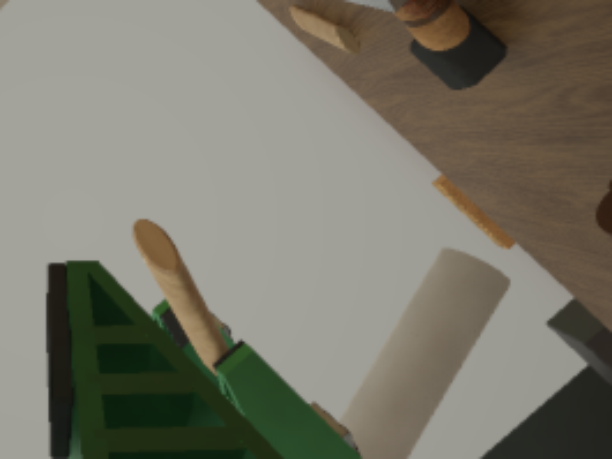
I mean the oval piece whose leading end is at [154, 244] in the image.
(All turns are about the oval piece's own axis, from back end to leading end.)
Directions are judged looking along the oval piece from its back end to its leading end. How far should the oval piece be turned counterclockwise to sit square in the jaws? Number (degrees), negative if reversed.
-11
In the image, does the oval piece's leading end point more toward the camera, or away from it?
toward
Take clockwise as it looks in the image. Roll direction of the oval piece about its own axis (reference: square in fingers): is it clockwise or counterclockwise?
clockwise
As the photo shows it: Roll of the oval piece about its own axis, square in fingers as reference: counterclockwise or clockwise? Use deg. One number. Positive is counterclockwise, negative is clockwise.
-11
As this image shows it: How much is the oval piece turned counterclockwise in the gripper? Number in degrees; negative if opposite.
-11
